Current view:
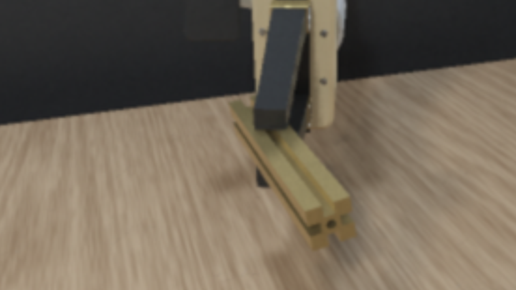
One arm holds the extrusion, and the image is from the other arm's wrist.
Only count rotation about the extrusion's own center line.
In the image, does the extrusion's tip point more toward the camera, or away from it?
Toward

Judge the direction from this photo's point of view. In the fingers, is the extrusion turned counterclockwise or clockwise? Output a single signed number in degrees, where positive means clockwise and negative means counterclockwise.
-8.0

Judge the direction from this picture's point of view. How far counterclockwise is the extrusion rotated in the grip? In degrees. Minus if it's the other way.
8.0
